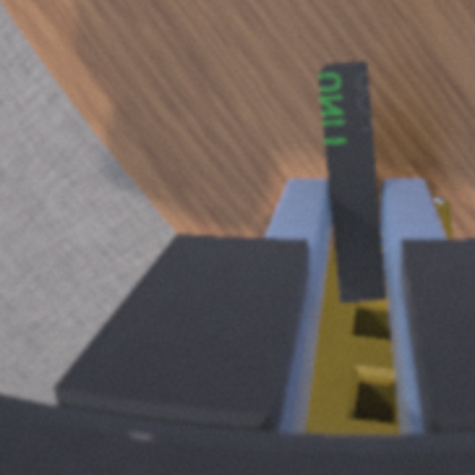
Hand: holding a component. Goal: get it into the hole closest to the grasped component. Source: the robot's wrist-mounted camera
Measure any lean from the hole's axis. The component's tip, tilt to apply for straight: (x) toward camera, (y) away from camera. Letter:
y

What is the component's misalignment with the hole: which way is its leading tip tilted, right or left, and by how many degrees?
Right, 11 degrees

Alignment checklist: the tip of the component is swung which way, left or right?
right

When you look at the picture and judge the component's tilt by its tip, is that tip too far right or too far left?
The tip is too far right.

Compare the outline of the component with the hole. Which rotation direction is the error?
Counterclockwise

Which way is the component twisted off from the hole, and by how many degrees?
Counterclockwise, 6°

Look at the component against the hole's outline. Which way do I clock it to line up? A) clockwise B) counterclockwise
A

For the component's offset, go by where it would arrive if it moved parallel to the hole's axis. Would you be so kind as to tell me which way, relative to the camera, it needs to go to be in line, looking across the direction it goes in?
Away from the camera

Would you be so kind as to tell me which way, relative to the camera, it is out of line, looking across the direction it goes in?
Toward the camera

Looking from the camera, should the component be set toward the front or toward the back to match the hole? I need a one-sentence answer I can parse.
It should be set toward the back.

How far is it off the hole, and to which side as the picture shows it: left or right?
7.9 mm to the left

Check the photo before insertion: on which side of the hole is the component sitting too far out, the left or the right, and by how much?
The left, 7.9 mm

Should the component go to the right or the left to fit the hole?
It should go to the right.
